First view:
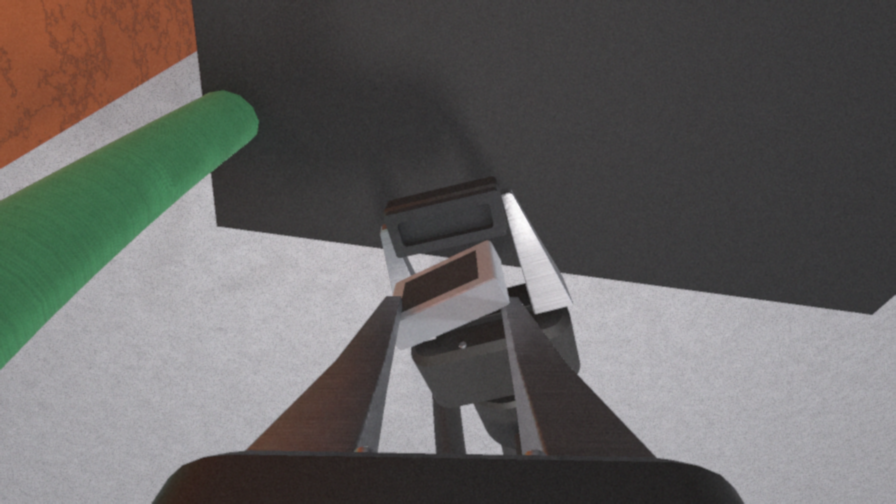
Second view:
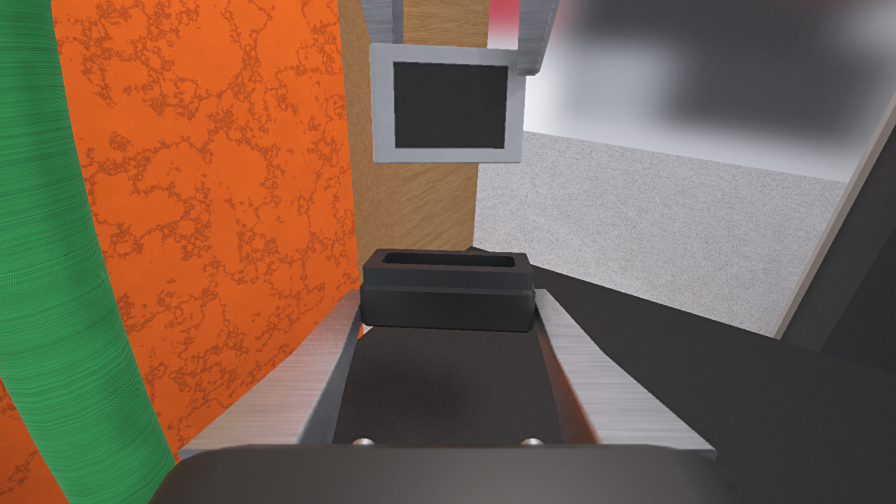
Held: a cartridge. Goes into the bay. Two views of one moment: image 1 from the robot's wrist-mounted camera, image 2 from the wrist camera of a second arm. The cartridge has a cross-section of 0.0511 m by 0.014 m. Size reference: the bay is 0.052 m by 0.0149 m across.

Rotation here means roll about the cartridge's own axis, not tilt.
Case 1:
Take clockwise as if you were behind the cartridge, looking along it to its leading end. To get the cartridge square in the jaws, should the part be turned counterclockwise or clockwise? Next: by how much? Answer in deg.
Clockwise, 28 deg
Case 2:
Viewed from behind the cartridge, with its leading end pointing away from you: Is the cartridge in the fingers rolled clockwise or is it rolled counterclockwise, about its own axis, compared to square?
Counterclockwise
